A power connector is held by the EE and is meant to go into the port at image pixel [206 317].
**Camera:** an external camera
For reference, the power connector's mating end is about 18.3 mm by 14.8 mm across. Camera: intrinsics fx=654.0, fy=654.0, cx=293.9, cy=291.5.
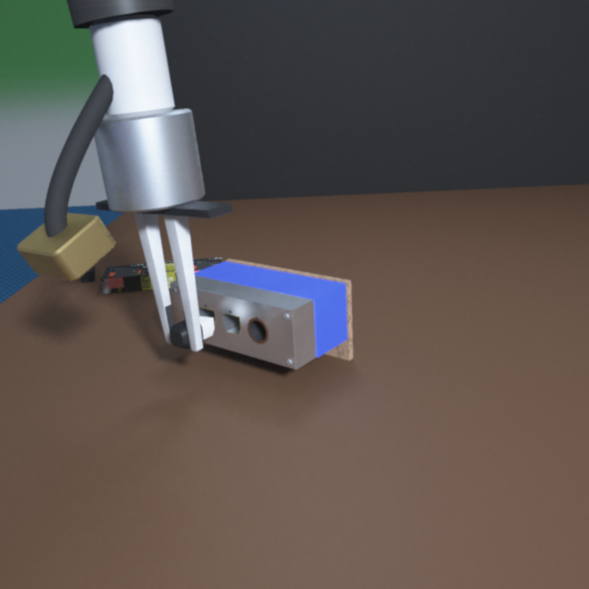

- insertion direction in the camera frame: [0.61, -0.29, 0.73]
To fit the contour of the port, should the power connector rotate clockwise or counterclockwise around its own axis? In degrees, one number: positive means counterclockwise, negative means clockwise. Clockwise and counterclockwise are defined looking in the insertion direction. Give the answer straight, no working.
-3
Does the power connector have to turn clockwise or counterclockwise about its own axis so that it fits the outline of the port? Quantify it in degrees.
3 degrees clockwise
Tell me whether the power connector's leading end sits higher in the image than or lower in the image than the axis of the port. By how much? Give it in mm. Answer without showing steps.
5.3 mm lower
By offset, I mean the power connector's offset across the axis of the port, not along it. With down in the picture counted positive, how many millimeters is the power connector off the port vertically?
5.3 mm
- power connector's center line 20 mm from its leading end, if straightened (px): (187, 333)
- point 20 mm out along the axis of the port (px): (189, 325)
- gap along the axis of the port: 13.4 mm
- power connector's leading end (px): (205, 325)
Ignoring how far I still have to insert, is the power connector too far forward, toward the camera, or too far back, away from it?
It's too far forward.
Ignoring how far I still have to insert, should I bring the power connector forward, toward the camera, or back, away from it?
I should bring it back.
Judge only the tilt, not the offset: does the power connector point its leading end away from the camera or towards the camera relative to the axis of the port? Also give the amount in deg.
8 degrees away
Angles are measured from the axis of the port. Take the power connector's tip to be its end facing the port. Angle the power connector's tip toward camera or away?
toward
